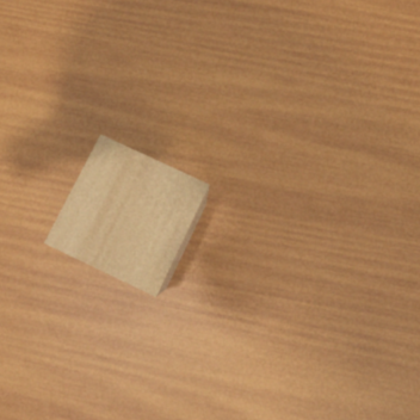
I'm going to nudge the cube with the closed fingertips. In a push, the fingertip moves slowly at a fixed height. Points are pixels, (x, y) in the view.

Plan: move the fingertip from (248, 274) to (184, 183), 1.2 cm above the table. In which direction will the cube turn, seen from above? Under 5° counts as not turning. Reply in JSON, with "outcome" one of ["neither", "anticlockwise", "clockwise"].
{"outcome": "anticlockwise"}
